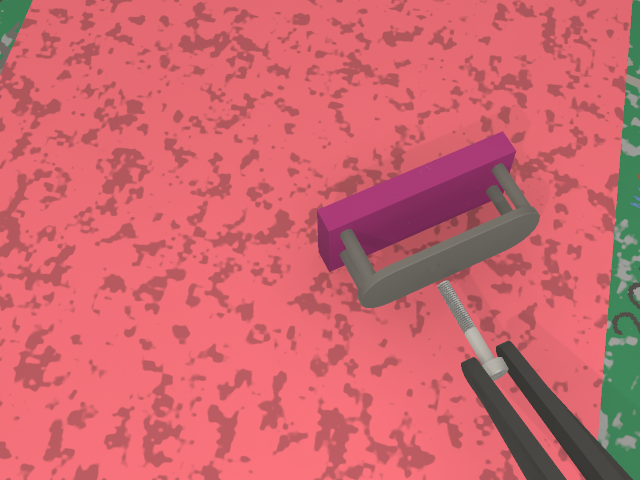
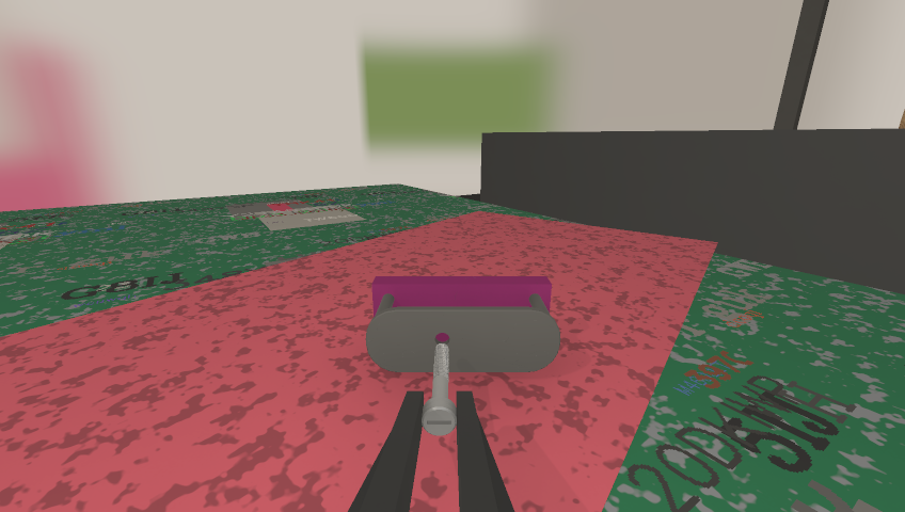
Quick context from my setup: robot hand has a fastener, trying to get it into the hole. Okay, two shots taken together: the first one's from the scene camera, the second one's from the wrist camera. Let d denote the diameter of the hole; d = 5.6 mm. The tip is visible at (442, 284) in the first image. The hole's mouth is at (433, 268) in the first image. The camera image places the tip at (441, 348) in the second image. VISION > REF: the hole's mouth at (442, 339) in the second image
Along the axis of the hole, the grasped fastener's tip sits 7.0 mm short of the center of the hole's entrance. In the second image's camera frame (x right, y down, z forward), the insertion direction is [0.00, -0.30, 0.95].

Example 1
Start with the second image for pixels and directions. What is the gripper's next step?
It's lined up and straight, so push it straight in.
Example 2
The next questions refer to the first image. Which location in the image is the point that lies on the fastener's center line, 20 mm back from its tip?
(470, 330)
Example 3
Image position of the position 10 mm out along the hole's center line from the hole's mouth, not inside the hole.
(446, 290)
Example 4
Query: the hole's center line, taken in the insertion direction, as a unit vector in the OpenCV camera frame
[-0.43, -0.80, 0.42]
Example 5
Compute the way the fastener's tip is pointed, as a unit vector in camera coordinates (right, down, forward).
[-0.43, -0.80, 0.42]
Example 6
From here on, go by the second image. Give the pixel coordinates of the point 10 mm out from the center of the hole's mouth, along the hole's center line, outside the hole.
(441, 353)
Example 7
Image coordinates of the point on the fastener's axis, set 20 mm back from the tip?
(440, 381)
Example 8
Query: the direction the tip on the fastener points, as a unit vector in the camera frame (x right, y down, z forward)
[0.00, -0.30, 0.95]
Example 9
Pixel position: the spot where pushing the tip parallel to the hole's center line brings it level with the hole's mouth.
(442, 339)
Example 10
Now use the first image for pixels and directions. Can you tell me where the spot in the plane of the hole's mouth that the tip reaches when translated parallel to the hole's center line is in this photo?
(433, 268)
